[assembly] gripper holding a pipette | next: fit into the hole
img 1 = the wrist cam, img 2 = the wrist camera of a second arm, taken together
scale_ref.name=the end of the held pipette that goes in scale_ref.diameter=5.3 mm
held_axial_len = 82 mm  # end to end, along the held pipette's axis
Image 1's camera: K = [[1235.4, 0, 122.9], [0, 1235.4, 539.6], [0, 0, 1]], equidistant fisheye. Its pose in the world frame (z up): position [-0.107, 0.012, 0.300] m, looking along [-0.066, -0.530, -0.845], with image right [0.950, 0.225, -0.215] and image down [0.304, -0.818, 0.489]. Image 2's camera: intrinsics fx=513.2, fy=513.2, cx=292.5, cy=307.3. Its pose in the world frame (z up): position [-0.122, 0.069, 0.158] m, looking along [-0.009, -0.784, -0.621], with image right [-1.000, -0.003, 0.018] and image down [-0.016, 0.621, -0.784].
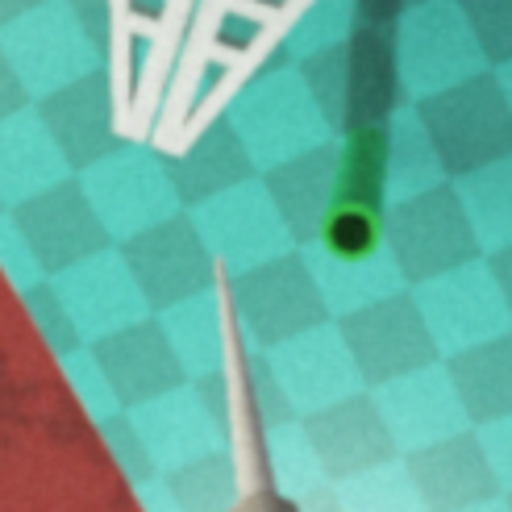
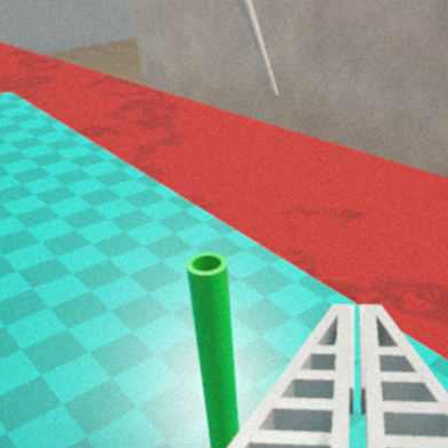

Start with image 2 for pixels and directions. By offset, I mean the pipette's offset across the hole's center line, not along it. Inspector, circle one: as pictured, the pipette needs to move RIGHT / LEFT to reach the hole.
Left

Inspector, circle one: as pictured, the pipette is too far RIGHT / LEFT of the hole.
Right

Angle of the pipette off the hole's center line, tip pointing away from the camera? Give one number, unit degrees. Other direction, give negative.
-24

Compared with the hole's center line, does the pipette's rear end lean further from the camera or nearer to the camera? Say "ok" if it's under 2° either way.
Further

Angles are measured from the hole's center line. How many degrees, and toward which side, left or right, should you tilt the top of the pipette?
18 degrees, right

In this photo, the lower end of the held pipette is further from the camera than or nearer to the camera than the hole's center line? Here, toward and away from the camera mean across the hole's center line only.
Nearer

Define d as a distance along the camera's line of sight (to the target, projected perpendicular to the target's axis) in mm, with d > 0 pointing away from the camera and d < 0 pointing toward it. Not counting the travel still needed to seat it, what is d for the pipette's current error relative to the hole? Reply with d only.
-4.6
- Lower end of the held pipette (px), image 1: (219, 258)
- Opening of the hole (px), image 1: (351, 232)
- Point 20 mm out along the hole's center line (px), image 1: (345, 263)
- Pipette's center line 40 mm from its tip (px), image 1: (255, 470)
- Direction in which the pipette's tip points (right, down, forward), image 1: [-0.07, -0.82, 0.57]
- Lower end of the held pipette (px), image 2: (275, 95)
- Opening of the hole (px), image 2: (206, 263)
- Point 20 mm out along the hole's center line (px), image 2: (199, 196)
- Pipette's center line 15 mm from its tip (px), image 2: (251, 22)
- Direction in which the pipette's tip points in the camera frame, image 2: [0.33, 0.91, 0.26]
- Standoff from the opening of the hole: 0.0452 m
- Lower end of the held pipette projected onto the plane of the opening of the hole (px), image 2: (276, 269)
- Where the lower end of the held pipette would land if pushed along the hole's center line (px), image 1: (255, 189)
